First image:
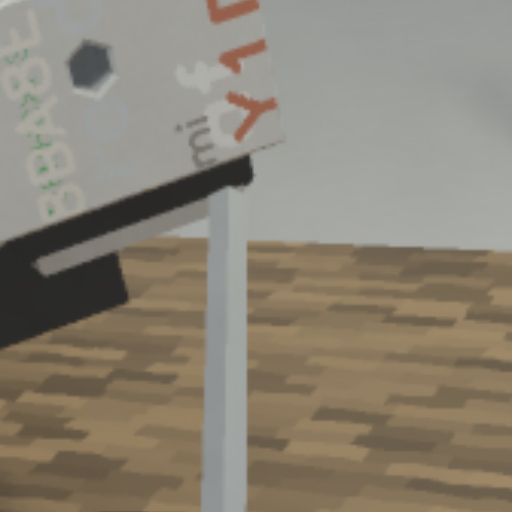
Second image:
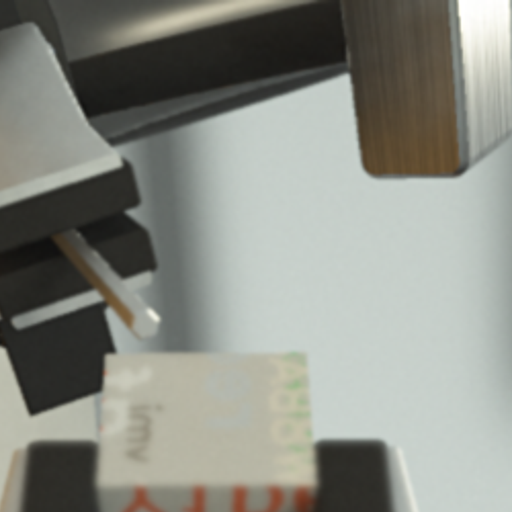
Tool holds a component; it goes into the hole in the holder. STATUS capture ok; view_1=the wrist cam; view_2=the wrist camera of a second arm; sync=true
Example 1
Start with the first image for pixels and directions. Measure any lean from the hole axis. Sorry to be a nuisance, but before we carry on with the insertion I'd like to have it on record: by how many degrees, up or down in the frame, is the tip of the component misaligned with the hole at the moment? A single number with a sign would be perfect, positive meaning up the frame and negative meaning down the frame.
+23.1°
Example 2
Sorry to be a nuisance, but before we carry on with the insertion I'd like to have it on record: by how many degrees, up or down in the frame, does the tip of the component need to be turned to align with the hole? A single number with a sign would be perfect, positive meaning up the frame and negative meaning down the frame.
-23.1°
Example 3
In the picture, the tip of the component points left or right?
right
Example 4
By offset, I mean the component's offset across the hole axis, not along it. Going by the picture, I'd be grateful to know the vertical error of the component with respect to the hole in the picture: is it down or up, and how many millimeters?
Down, 7.7 mm
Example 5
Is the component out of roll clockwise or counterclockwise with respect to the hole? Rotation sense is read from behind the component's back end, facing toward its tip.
Clockwise
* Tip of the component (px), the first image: (228, 202)
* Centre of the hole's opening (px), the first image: (91, 69)
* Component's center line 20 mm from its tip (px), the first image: (225, 378)
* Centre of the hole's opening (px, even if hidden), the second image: (226, 462)
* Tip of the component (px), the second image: (145, 325)
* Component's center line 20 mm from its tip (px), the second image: (105, 281)
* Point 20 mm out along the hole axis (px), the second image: (224, 329)
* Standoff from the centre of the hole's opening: 0.0161 m
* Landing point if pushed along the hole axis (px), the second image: (140, 435)
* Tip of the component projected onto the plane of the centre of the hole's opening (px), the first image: (162, 156)
